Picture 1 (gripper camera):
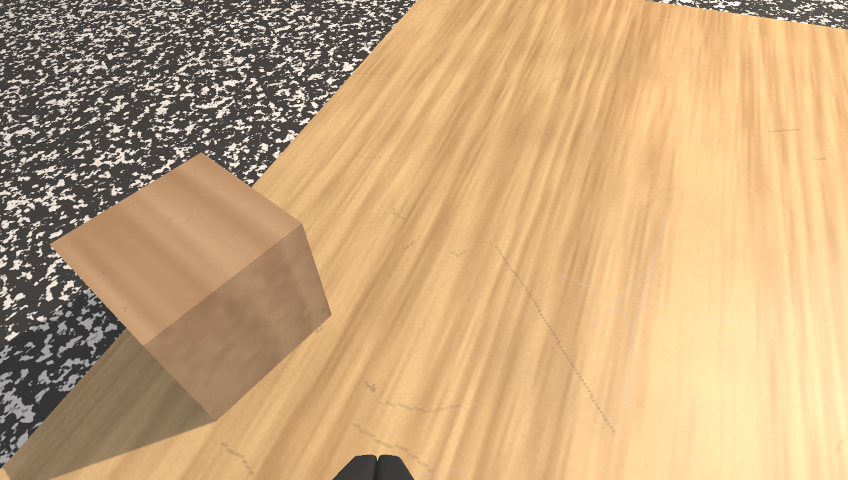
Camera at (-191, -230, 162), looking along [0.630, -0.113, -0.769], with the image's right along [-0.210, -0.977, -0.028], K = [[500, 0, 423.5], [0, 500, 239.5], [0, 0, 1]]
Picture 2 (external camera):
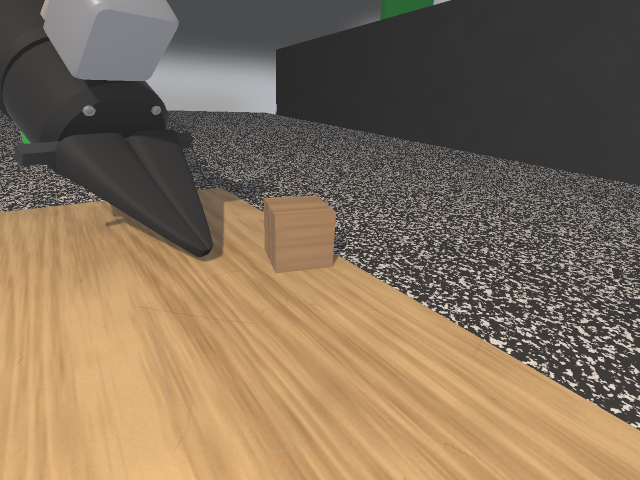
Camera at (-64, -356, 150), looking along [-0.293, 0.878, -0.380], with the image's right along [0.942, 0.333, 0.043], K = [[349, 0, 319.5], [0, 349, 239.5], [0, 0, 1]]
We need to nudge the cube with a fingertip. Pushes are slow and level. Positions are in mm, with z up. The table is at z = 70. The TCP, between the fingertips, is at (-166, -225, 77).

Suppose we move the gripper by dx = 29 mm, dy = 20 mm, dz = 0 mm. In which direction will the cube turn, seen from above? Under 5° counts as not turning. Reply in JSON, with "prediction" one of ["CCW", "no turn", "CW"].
{"prediction": "no turn"}

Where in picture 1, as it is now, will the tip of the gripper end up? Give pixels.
(253, 337)

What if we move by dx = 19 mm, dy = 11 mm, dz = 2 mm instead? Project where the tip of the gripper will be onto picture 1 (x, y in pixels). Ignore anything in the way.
(301, 369)

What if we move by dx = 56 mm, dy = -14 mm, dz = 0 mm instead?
(399, 210)
